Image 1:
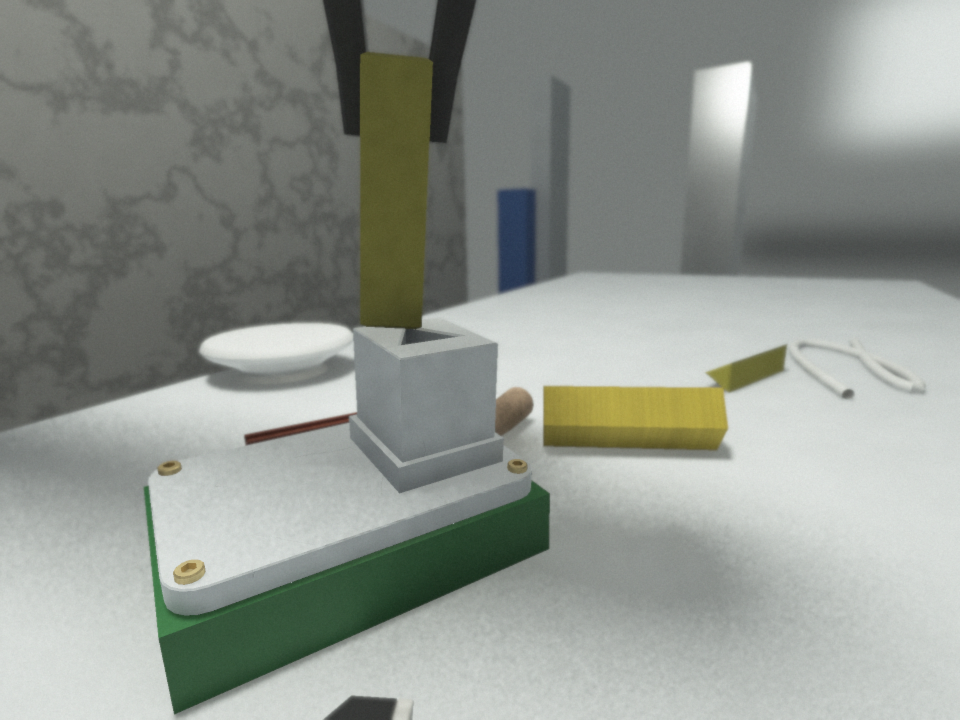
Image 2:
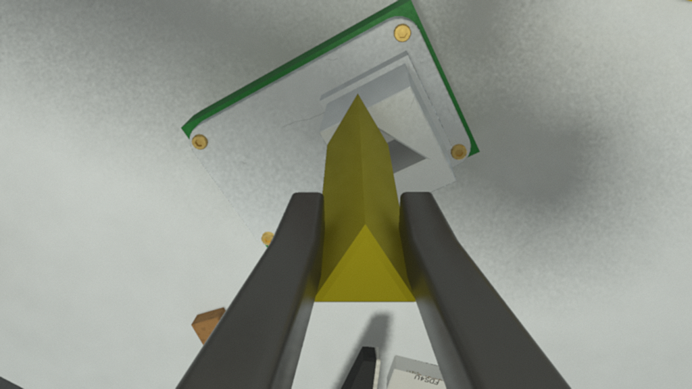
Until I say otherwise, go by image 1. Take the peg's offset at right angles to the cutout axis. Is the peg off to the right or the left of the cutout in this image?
The left

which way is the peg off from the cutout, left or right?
left

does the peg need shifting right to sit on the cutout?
yes

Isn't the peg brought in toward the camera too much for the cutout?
No

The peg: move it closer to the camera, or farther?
Closer

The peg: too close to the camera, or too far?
Too far

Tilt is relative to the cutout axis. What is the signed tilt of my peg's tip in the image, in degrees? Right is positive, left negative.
-2.7°

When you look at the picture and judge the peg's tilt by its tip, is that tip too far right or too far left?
The tip is too far left.
